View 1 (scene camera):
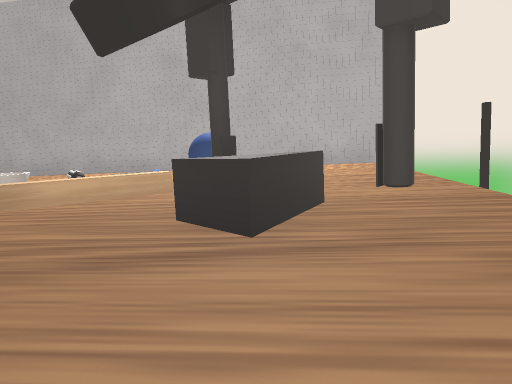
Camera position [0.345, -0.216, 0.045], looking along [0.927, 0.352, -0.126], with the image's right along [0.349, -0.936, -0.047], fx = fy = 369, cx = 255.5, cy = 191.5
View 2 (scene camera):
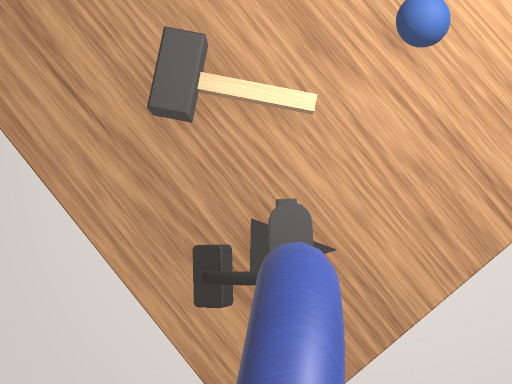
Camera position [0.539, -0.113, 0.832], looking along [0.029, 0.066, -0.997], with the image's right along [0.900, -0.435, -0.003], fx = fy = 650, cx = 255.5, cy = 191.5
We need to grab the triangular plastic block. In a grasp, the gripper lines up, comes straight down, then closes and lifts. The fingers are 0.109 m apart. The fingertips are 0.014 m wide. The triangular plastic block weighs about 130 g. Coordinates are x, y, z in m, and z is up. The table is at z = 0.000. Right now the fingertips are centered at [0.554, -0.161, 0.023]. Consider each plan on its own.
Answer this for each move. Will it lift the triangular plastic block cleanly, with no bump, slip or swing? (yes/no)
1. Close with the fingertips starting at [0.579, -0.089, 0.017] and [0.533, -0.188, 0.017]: yes
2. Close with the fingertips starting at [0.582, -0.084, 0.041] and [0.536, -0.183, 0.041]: no
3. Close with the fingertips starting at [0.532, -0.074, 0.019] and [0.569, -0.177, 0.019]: yes
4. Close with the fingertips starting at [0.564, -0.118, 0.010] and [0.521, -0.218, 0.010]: no
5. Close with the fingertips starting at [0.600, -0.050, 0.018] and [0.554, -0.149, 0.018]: no
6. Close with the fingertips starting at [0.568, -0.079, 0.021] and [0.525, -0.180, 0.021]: yes
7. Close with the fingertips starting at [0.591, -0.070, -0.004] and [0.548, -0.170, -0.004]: no
